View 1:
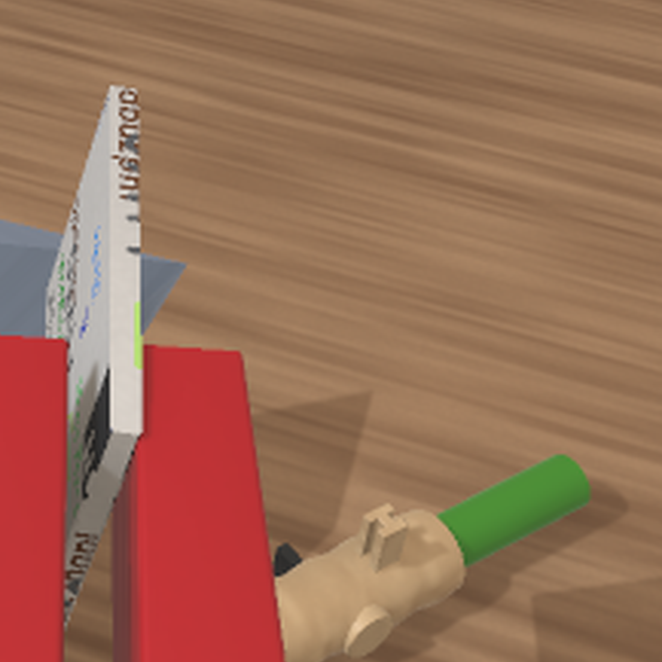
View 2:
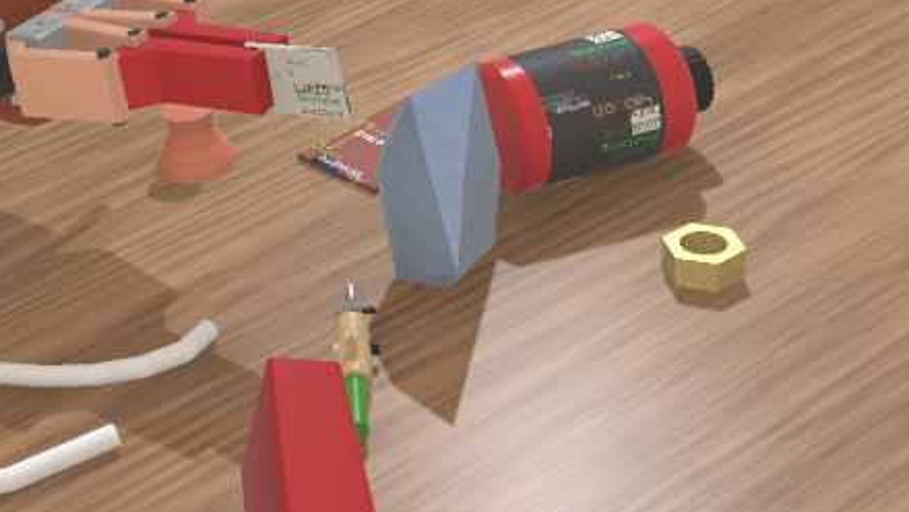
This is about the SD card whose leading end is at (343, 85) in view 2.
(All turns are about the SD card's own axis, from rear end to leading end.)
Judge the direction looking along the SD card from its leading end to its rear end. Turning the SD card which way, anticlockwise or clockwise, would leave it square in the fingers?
Clockwise
